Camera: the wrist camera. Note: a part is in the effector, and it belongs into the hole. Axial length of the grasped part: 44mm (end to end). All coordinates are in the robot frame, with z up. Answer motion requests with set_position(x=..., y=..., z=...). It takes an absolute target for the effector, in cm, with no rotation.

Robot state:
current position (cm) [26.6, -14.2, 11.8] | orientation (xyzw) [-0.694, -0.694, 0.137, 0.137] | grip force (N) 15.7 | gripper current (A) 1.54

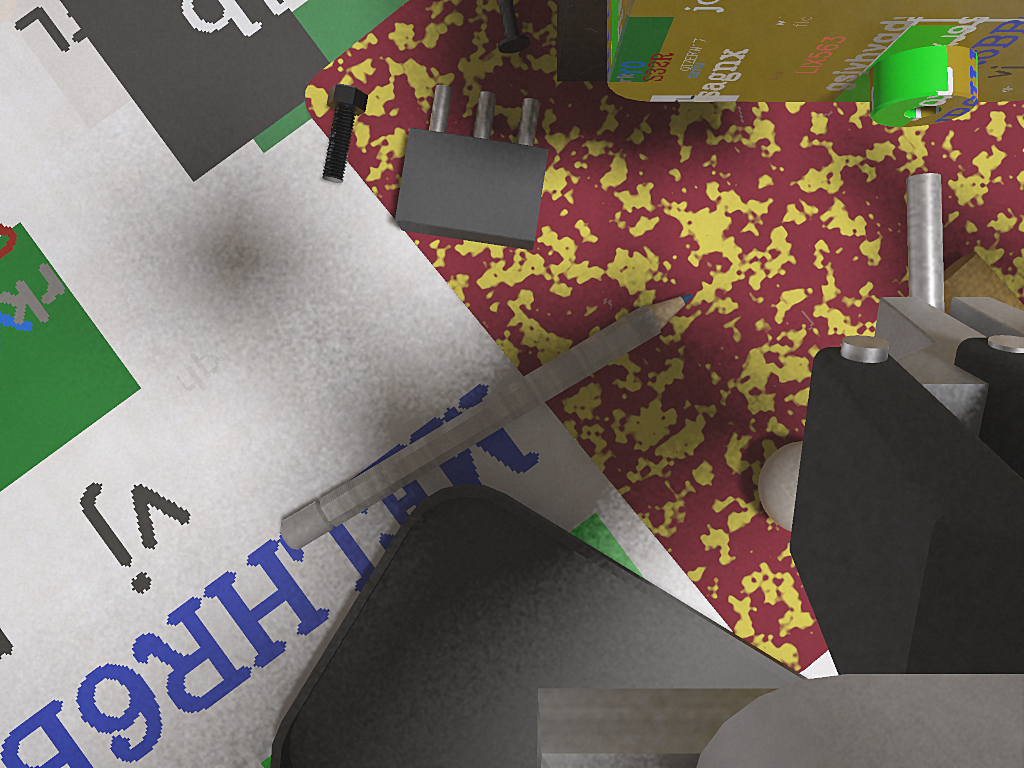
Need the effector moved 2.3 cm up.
set_position(x=26.6, y=-14.2, z=14.1)
